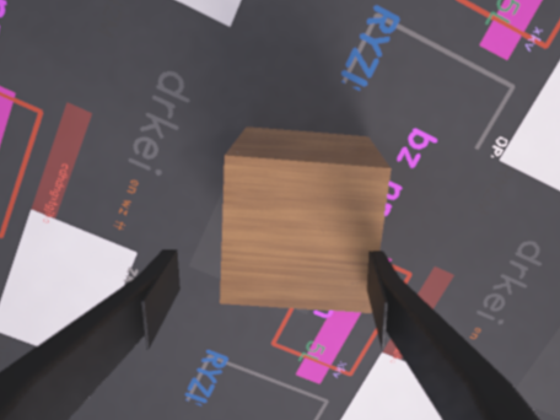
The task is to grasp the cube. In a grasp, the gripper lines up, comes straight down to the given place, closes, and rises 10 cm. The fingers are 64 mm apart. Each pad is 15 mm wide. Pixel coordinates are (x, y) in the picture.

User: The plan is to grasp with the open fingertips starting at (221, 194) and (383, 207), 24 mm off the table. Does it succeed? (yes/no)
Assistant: yes
